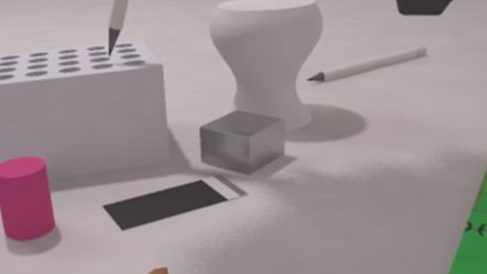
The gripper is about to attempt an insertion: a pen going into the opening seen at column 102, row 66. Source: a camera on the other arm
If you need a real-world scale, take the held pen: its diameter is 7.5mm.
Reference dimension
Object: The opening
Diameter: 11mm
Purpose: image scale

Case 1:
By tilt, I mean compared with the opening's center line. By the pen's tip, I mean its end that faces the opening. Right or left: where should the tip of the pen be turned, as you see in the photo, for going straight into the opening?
right

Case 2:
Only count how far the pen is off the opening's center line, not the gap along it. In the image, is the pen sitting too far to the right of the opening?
Yes

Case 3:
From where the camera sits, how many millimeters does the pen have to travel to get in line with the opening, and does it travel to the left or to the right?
4 mm, to the left
